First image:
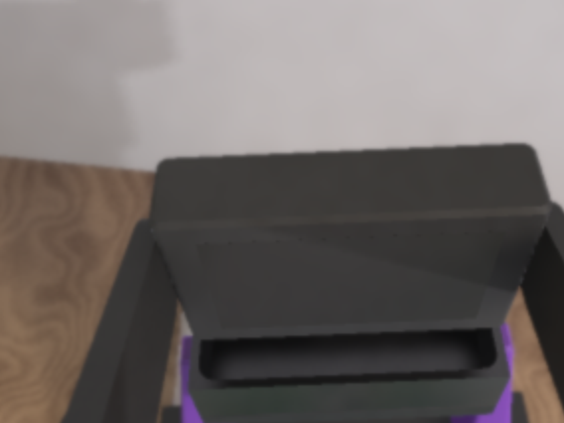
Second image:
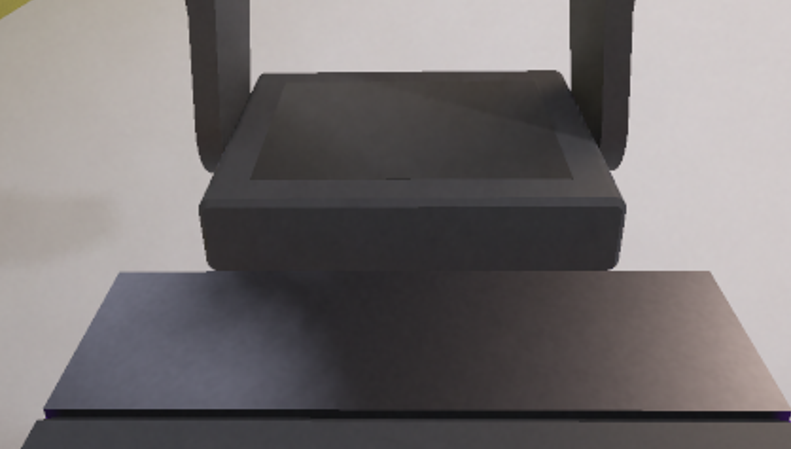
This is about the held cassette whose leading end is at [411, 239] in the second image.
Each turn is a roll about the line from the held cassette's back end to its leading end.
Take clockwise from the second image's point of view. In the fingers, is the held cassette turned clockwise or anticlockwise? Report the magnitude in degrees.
0 deg
